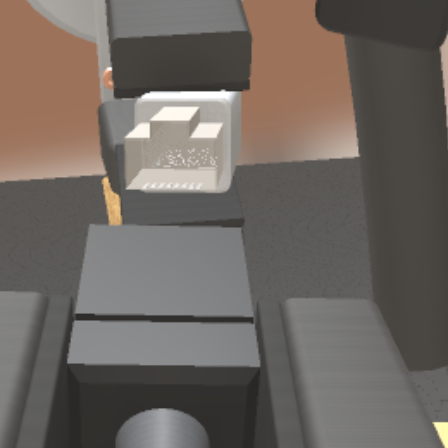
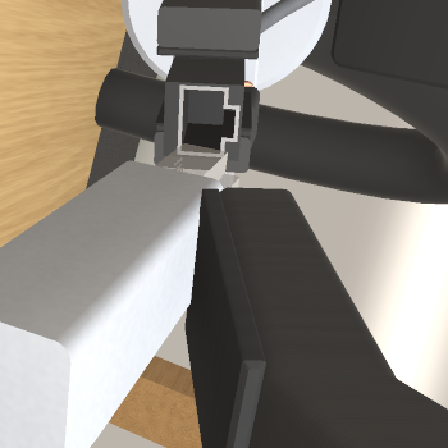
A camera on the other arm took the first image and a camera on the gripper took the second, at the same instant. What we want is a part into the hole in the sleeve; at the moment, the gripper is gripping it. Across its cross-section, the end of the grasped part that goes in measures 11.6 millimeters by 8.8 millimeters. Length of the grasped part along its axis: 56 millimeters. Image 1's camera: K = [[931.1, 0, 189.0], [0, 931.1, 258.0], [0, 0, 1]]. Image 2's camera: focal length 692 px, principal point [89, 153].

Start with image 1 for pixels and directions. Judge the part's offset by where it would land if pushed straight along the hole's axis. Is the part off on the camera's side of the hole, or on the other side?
the camera's side
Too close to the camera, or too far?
Too close.
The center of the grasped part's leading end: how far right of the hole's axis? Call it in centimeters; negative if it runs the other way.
0.06
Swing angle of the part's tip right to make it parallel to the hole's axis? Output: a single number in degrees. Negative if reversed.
7
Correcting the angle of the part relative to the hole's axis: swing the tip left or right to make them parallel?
right
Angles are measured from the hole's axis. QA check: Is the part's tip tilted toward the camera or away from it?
The tip is tilted 14° toward the camera.
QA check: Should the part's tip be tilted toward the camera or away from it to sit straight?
The tip should be tilted 14° away from the camera.
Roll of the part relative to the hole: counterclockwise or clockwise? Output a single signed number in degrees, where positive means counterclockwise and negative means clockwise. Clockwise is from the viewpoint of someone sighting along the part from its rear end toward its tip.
-3
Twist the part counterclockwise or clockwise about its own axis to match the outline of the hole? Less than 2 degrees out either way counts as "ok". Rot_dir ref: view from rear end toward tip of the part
counterclockwise
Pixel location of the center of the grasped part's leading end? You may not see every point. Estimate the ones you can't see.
[170, 164]
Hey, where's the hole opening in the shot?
[163, 287]
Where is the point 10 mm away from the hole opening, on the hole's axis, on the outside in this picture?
[164, 240]
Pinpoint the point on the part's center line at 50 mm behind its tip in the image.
[202, 115]
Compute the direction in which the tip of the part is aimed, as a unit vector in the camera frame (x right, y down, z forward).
[-0.10, 0.27, -0.96]
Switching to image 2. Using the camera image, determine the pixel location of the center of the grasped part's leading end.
[201, 184]
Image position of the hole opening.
[202, 121]
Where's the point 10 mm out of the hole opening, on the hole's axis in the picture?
[198, 142]
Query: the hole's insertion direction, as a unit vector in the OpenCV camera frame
[0.21, -0.39, 0.89]
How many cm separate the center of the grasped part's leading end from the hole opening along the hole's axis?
2.74 cm
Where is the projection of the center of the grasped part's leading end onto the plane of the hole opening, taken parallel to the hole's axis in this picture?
[211, 119]
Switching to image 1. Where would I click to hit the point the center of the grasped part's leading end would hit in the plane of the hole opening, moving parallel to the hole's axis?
[169, 274]
